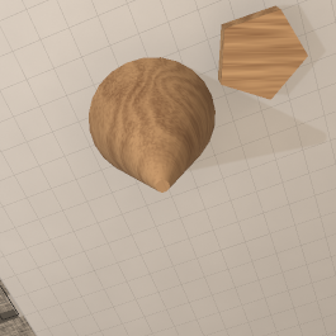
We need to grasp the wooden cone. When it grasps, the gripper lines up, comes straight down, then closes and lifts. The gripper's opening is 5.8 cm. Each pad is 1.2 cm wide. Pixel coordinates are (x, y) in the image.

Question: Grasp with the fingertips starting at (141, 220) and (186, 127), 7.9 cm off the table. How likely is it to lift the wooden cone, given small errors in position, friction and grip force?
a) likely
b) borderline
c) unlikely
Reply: a
